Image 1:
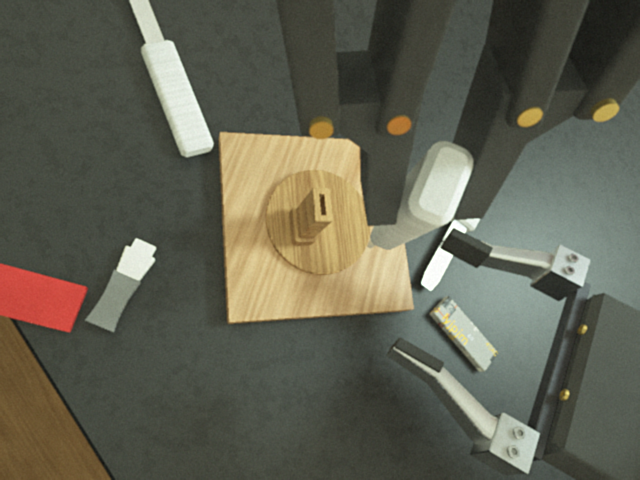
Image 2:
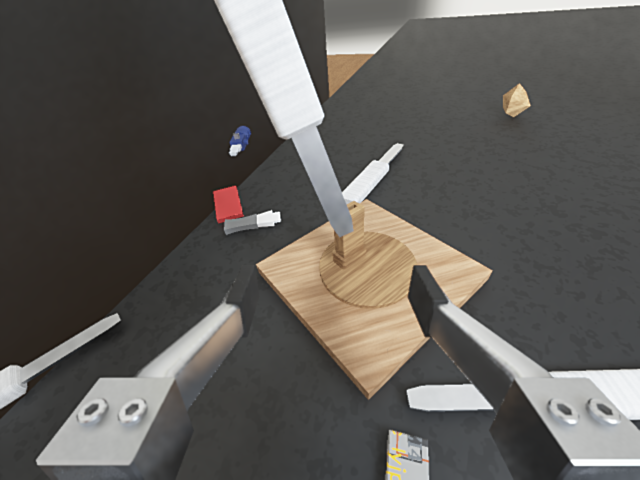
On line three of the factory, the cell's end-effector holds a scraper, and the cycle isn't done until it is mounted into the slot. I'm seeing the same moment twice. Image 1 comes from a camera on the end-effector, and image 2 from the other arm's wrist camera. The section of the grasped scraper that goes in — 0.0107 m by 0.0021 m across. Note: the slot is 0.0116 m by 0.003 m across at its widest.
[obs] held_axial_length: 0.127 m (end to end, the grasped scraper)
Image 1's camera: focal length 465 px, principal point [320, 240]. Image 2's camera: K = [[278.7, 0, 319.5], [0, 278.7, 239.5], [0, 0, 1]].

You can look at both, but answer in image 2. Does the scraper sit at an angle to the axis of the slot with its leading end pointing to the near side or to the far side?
Near side
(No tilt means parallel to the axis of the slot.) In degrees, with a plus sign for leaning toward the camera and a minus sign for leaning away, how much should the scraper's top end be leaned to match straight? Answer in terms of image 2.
+8°
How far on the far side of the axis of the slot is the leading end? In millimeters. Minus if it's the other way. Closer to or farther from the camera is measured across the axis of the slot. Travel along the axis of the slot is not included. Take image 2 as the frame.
-29.4
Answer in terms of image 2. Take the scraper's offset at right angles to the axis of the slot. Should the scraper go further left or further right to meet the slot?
right
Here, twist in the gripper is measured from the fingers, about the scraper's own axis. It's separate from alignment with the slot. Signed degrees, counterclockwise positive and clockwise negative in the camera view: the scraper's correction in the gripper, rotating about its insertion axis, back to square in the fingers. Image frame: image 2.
27°
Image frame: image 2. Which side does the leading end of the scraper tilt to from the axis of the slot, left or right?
Right
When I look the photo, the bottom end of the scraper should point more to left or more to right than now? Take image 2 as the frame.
left
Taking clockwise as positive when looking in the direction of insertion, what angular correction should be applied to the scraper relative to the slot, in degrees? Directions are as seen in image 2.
-27°
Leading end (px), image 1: [370, 239]
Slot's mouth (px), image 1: [322, 204]
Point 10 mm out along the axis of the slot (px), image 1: [329, 197]
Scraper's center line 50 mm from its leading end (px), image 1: [387, 226]
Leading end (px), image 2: [346, 233]
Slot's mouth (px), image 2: [348, 209]
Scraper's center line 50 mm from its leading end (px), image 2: [306, 139]
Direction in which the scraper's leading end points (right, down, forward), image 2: [0.37, 0.76, 0.53]
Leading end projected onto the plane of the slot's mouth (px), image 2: [346, 243]
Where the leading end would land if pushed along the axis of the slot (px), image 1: [365, 243]
